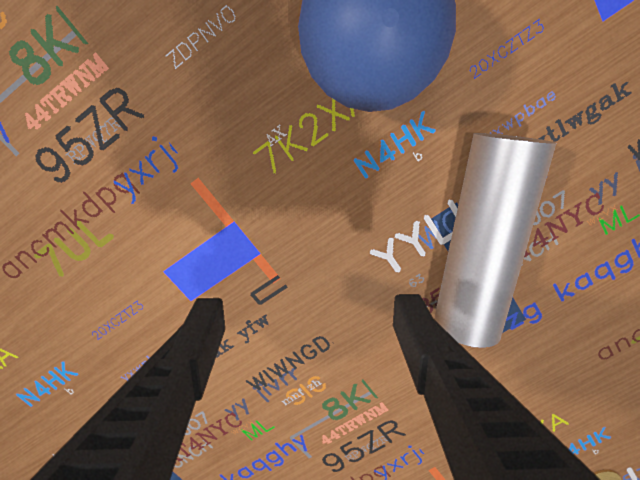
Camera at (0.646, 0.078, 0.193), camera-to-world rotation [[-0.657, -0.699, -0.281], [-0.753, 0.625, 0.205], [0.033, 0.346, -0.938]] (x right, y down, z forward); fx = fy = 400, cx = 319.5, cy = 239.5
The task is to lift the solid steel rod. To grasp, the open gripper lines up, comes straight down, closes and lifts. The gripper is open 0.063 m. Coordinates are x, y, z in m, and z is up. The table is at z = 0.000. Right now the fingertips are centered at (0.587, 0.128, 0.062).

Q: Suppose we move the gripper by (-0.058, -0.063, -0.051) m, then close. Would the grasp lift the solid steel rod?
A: Yes
